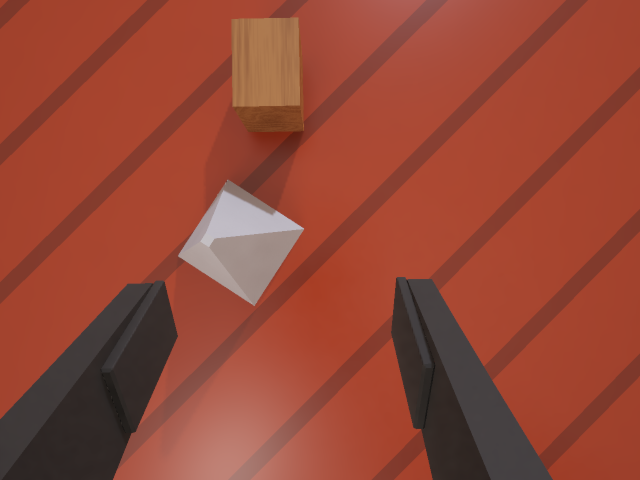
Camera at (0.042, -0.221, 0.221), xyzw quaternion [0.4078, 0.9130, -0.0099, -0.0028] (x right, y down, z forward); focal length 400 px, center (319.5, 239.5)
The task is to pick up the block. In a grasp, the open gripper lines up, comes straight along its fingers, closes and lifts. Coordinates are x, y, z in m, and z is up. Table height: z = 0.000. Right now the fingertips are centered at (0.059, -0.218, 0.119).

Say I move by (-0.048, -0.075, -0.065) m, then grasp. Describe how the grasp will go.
The fingers miss it, and close on air.
